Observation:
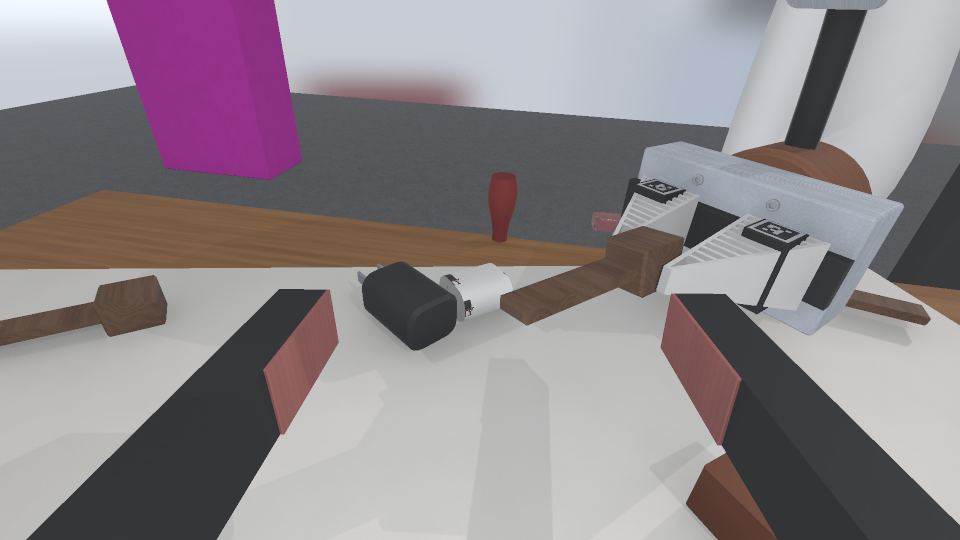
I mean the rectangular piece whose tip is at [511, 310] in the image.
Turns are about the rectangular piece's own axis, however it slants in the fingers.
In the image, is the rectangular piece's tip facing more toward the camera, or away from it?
toward
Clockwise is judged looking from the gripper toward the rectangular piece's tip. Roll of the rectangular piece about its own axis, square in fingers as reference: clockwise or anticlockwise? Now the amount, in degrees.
clockwise, 9°
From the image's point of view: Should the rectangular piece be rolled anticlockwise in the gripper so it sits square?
no
